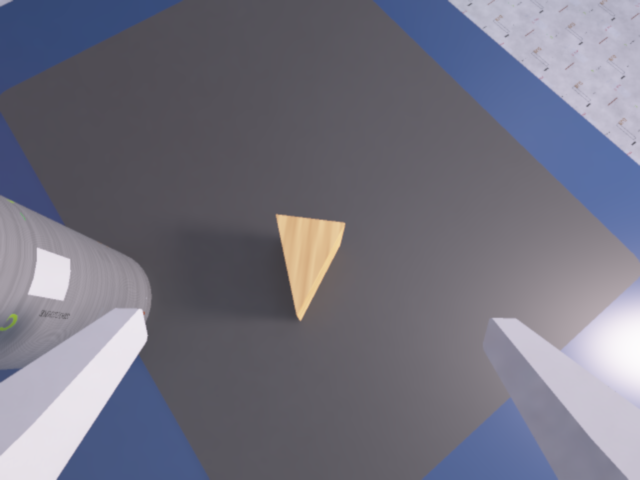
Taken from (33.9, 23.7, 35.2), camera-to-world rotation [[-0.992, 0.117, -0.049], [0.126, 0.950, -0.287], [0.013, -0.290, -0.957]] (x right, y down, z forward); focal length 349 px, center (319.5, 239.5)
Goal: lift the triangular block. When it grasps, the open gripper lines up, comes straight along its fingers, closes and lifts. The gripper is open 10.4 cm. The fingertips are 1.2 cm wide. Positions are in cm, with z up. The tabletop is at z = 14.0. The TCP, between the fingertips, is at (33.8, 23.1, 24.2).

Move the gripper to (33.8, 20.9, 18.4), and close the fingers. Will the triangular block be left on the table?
Yes.
